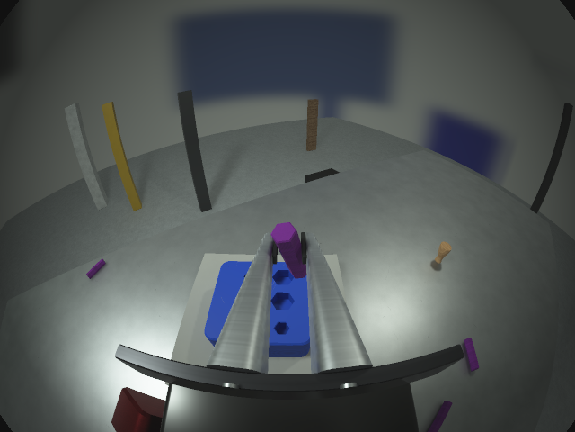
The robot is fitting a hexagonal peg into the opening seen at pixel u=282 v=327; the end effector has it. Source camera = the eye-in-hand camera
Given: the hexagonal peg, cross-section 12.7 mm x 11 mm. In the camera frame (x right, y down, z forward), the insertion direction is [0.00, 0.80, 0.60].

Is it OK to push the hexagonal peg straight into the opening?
Not yet. Swing the hexagonal peg's rear end 12° right and 17° away from the camera, pivoting on its tip. Shift the hexagonal peg 13.5 mm left and 5.5 mm toward the camera. Then guide it straight in.
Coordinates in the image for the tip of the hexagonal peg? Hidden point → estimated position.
(299, 270)
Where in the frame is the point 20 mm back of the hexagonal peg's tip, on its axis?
(294, 257)
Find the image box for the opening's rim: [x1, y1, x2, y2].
[274, 322, 289, 333]
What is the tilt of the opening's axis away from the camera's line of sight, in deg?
25°
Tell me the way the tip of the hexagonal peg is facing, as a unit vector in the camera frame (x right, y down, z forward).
[0.20, 0.58, 0.79]
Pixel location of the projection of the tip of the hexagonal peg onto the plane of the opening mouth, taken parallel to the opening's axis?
(296, 322)
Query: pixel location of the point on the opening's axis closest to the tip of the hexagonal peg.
(278, 277)
